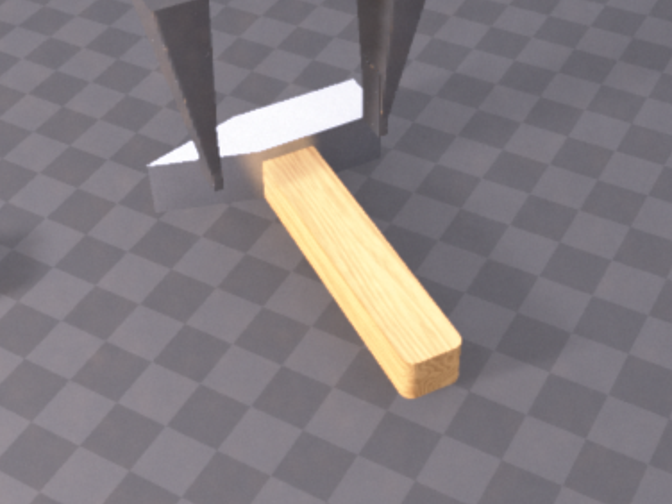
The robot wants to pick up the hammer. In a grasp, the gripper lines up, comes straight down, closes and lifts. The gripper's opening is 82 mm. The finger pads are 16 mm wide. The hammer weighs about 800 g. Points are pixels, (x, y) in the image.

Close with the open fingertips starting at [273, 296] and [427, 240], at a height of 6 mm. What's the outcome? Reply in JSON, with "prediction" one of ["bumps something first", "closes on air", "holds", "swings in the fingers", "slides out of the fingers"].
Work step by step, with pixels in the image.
Way in: clear.
The fingers overlap it by 18 mm from their tips.
Width at the pads: 27 mm
Once gripped, the pads press on it head-on.
Weight: about 800 g
Center of mass: [288, 154], 81 mm horizontally from the middle of where it's gripped
That's more twist than the pads can resist.
Answer: {"prediction": "swings in the fingers"}
